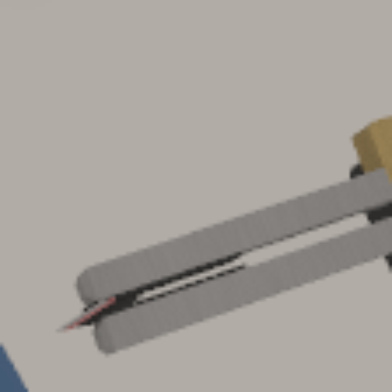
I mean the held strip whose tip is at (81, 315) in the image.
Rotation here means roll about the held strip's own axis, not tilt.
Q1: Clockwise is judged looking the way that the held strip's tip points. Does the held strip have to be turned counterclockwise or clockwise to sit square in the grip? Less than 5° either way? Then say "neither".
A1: counterclockwise
